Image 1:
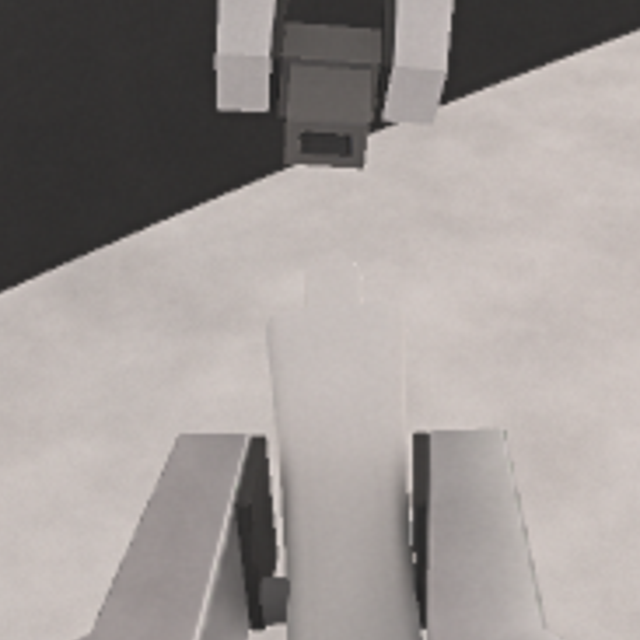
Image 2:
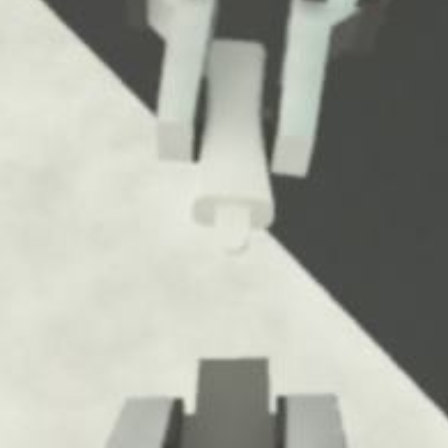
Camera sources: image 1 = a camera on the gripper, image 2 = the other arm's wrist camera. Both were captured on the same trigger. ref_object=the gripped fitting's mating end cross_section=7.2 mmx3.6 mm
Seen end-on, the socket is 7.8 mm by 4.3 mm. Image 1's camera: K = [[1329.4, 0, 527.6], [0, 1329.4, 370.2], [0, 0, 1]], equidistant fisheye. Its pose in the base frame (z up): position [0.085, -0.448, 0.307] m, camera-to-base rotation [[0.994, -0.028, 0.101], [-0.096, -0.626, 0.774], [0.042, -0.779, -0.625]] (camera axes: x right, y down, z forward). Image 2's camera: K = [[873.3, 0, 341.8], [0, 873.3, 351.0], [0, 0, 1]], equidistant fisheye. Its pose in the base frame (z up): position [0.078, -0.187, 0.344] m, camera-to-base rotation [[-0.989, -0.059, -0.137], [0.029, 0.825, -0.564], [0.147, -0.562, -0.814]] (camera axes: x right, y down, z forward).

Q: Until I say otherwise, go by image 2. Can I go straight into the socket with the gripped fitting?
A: Not yet. Tilt the gripped fitting's tail end 3 degrees to the right, pivoting on its tip. Roll it 9 degrees clockwise, as seen from its tail end. Move the gripped fitting 1.8 mm to the right and 3.9 mm further from the camera. Then guide it straight in.
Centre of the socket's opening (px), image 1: (325, 145)
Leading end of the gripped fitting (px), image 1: (332, 258)
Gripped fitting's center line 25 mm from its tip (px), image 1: (339, 402)
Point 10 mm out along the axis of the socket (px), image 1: (323, 187)
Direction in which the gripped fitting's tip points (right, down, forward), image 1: [-0.13, -0.74, 0.66]
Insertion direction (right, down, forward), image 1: [-0.09, -0.74, 0.67]
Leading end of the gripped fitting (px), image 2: (232, 252)
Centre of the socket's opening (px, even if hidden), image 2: (235, 373)
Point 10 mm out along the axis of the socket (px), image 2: (237, 333)
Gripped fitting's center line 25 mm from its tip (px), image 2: (232, 180)
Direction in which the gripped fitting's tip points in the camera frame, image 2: [0.10, 0.73, -0.68]
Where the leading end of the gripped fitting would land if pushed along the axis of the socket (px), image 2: (225, 358)
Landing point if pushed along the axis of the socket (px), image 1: (337, 124)
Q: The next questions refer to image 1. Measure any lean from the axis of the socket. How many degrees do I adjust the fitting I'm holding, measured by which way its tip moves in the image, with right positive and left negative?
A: 3°
